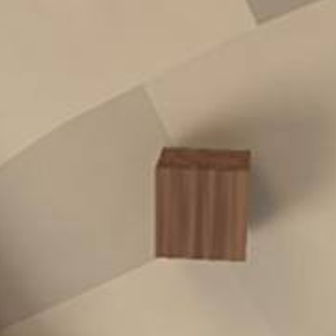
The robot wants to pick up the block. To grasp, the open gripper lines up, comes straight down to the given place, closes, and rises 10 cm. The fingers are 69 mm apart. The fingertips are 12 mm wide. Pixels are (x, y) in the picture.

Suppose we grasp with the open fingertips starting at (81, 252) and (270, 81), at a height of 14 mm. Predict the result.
A finger catches its edge, and pushes it aside.
